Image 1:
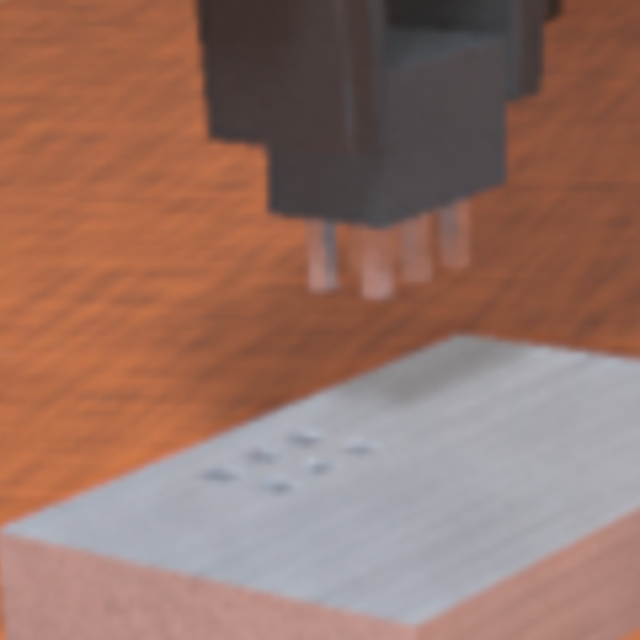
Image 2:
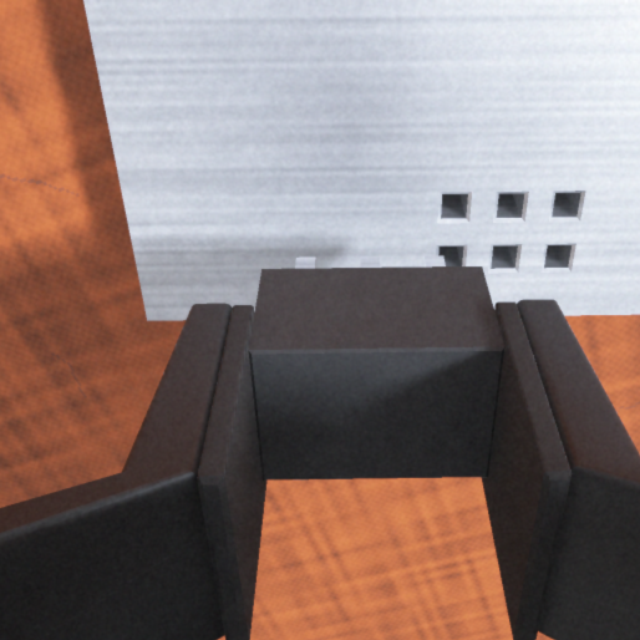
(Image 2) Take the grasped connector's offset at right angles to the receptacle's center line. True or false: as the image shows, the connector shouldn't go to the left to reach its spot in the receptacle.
True
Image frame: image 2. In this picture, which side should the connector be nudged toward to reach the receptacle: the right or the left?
It should be nudged toward the right.
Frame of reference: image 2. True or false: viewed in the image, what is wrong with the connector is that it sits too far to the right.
False
